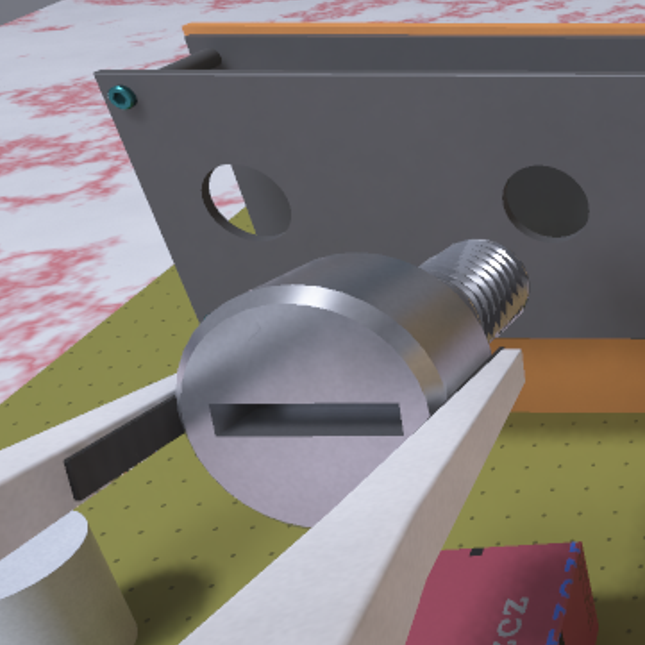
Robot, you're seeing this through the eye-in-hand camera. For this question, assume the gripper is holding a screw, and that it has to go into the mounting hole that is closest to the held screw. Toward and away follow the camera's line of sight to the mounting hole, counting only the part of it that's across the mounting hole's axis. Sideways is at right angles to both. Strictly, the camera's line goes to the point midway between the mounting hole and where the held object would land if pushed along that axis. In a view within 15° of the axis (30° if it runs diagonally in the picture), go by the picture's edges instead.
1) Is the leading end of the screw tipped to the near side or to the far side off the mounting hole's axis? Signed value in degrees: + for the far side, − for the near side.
11
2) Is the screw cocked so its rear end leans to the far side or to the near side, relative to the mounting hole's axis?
near side
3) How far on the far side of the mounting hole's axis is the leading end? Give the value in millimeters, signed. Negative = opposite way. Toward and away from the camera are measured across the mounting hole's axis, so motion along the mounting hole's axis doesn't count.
-0.3
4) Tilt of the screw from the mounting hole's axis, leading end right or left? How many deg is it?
right, 8°
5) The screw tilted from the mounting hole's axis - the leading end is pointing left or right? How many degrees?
right, 8°
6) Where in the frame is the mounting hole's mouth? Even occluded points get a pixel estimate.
(545, 205)
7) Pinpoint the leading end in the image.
(484, 282)
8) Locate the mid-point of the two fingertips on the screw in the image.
(384, 361)
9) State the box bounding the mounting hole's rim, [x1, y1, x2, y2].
[502, 165, 589, 242]
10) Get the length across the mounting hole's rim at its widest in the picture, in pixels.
90 px
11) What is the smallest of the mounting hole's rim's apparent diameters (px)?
73 px
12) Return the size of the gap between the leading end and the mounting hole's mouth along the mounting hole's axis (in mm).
39.2 mm
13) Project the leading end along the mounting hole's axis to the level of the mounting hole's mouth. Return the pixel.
(542, 201)
